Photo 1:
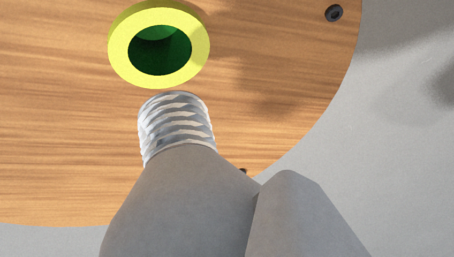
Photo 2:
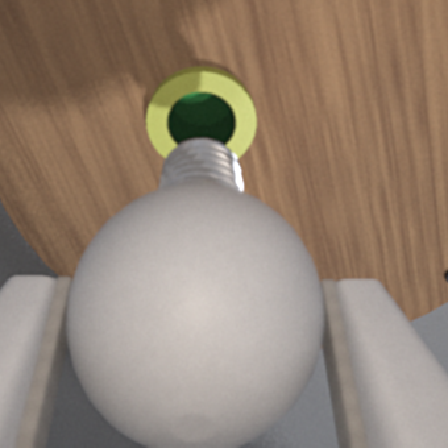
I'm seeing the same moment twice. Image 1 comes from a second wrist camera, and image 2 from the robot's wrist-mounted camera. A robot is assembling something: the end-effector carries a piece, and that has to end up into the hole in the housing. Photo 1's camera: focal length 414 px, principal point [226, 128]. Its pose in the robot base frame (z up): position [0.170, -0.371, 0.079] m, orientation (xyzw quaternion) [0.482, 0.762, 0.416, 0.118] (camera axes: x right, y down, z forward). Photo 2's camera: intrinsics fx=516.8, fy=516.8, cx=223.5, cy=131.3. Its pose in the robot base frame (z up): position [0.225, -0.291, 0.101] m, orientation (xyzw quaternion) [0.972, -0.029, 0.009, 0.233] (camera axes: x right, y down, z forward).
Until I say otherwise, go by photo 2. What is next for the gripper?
It's lined up and straight, so guide it straight in.
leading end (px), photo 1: [172, 113]
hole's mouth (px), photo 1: [160, 51]
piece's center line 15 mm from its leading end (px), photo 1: [184, 175]
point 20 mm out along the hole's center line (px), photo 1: [172, 116]
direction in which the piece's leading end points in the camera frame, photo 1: [-0.23, -0.74, 0.63]
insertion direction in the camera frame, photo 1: [-0.22, -0.75, 0.63]
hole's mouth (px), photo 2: [201, 123]
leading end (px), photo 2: [201, 171]
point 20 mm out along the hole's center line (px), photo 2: [200, 174]
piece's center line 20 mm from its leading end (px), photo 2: [198, 245]
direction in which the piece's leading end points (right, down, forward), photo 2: [-0.02, -0.45, 0.89]
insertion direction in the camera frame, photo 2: [-0.03, -0.45, 0.89]
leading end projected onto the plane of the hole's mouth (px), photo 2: [201, 123]
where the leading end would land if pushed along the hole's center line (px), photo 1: [160, 52]
